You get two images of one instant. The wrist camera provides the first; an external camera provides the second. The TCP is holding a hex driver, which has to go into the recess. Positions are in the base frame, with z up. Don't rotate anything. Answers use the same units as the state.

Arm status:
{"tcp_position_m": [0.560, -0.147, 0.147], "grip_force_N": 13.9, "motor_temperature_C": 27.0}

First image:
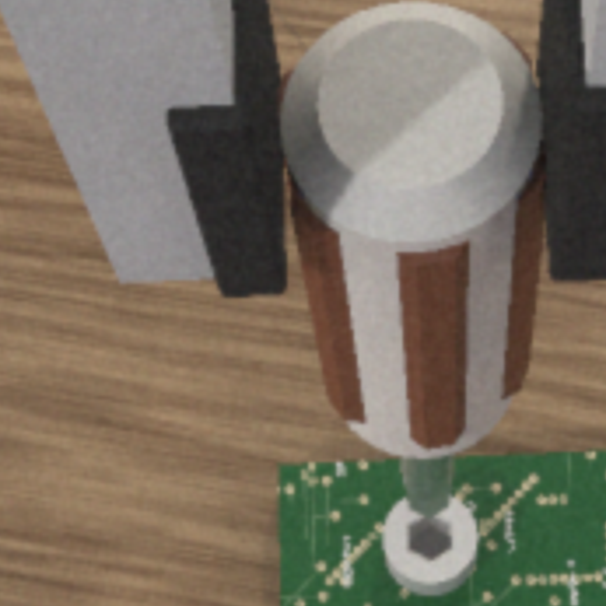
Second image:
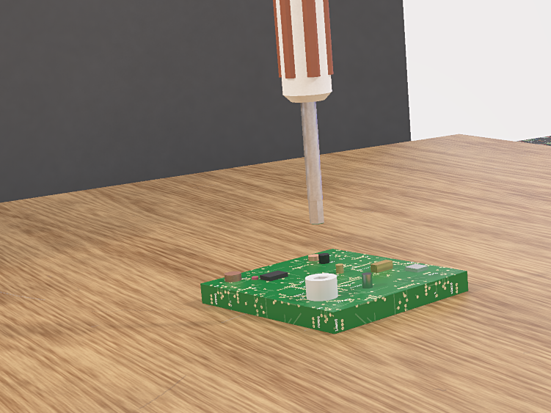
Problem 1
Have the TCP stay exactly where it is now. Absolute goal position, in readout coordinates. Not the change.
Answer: [0.560, -0.147, 0.147]
